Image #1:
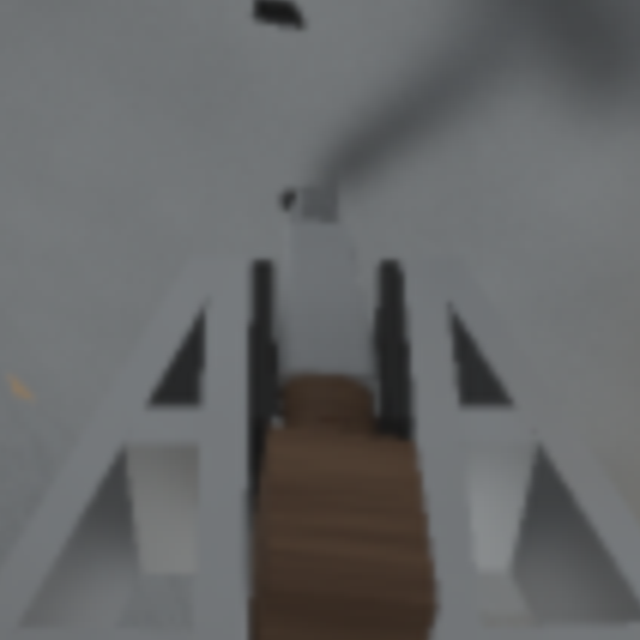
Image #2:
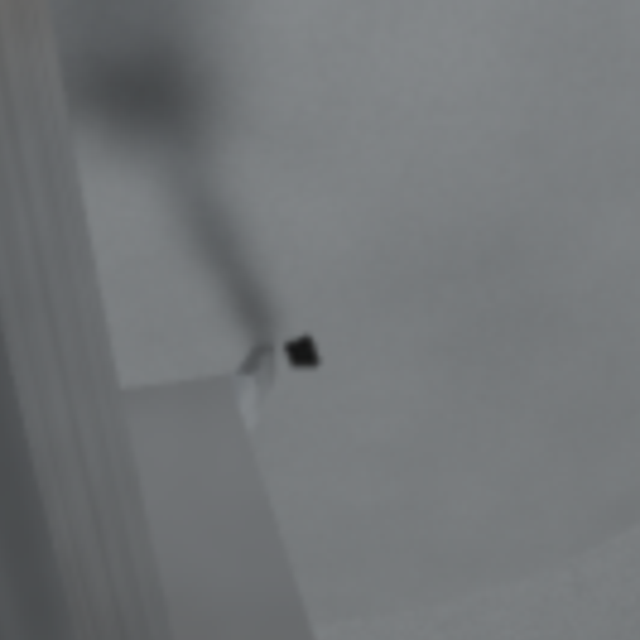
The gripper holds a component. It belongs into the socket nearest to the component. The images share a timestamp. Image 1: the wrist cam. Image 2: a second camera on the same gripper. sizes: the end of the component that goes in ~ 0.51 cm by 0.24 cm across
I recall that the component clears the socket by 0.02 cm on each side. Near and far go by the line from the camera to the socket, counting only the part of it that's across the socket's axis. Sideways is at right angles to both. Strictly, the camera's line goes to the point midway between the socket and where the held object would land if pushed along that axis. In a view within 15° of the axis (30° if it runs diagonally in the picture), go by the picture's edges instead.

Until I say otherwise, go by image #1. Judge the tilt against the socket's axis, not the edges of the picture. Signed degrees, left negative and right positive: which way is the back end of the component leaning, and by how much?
+15°

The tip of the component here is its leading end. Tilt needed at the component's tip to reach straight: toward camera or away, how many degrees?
Toward, 29°

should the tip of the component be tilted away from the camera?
no

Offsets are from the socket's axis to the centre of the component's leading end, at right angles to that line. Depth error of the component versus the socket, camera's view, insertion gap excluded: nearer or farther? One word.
nearer

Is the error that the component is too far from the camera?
No
